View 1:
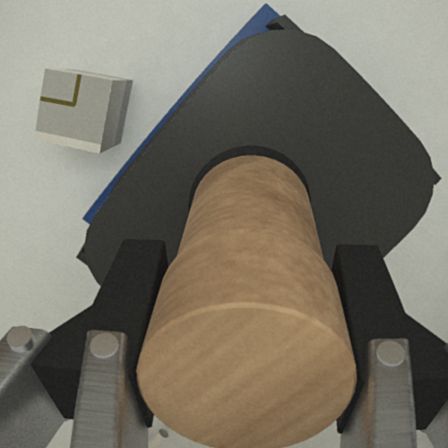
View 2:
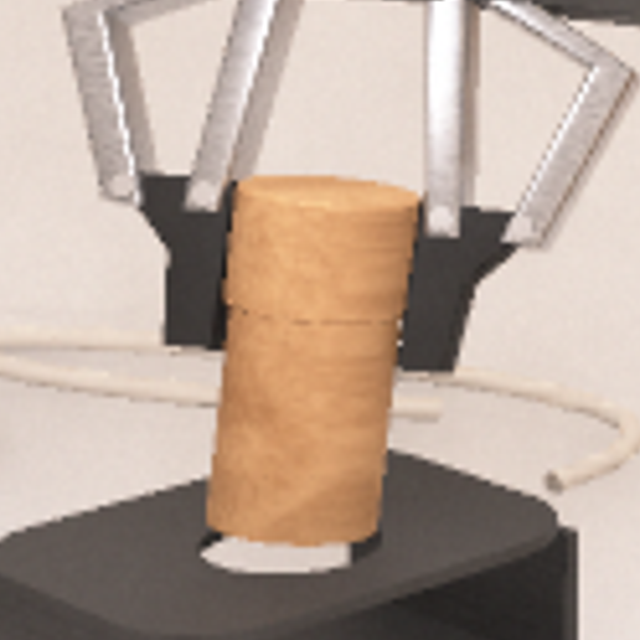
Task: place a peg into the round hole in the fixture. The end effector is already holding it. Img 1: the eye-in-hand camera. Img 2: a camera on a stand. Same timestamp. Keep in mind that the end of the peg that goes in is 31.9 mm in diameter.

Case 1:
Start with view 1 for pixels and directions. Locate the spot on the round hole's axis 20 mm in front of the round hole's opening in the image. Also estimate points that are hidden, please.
[256, 234]

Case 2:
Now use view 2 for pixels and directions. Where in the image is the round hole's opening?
[291, 542]

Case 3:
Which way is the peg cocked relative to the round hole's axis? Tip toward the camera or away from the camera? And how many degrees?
4 deg toward

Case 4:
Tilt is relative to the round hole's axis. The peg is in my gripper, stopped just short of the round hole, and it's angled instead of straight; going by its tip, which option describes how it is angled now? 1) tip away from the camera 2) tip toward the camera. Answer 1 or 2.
2

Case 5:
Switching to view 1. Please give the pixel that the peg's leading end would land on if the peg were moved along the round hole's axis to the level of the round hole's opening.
[250, 206]

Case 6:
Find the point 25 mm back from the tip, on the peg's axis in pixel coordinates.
[250, 260]

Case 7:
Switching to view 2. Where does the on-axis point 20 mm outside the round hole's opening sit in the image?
[292, 439]

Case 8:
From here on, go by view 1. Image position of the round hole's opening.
[250, 205]

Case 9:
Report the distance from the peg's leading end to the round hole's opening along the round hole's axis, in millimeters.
4

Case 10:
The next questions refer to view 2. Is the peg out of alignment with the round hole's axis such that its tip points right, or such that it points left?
left

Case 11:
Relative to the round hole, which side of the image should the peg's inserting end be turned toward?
Right

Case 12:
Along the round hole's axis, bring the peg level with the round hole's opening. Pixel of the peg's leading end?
[291, 541]

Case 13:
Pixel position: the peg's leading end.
[291, 523]

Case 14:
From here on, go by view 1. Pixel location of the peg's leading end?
[251, 211]

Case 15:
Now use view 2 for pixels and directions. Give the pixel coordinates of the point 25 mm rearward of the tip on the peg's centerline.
[306, 392]
